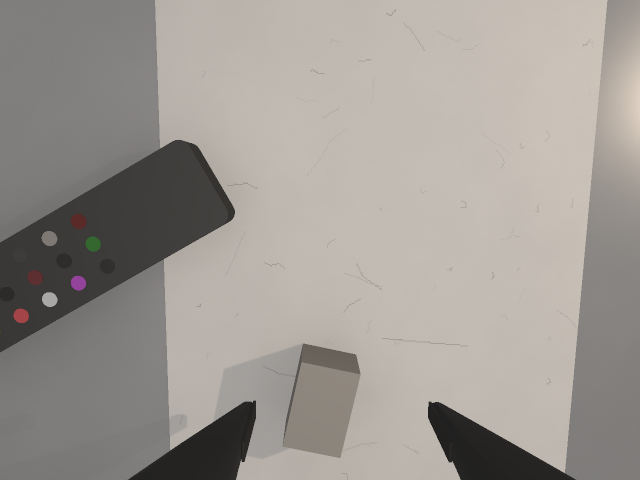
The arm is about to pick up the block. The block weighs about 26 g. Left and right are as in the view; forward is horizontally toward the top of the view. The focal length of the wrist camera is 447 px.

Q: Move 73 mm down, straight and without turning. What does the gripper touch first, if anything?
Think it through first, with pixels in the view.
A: Path of the gripper's tip: (342, 408) to (334, 340)
Height above the table: 65 mm to -7 mm
After 65 mm, a finger hits the table at (397, 339).
Answer: The table

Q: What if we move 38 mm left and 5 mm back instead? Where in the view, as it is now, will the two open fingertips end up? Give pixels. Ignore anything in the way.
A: (153, 421) and (324, 422)

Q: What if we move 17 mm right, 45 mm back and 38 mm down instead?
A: (304, 458) and (441, 458)

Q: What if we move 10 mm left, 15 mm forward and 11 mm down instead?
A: (232, 359) and (395, 360)

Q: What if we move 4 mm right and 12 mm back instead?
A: (267, 438) and (437, 438)

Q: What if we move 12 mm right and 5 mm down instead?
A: (288, 402) and (455, 403)

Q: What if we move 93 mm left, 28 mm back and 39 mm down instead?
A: (68, 424) and (206, 424)

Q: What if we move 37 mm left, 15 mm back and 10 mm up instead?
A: (147, 462) and (329, 463)

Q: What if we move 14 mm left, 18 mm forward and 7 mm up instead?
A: (212, 369) and (394, 370)
